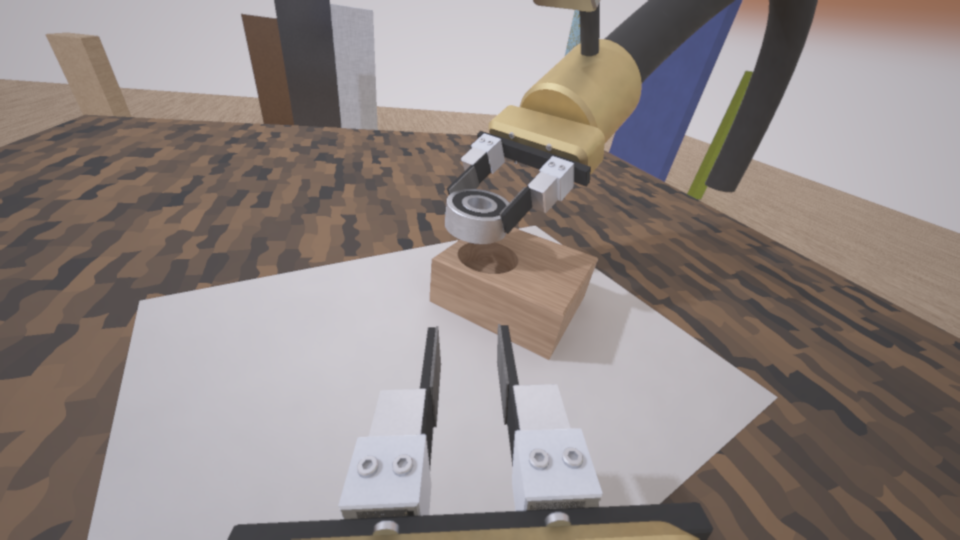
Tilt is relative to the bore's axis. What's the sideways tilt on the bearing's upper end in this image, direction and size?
Right, 1.8°
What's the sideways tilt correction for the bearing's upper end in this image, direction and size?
Left, 1.8°
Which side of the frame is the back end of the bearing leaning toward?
Right
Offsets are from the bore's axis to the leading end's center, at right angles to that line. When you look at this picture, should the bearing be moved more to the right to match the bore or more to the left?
right
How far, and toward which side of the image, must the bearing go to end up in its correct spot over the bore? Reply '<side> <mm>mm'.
right 12.2mm
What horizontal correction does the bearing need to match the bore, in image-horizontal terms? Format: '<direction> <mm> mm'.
right 12.2 mm
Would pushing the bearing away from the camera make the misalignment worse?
Yes
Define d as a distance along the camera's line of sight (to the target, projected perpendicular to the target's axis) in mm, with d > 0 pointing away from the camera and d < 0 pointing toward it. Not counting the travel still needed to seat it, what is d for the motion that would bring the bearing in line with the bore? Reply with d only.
-6.3
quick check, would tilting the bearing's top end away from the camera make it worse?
no
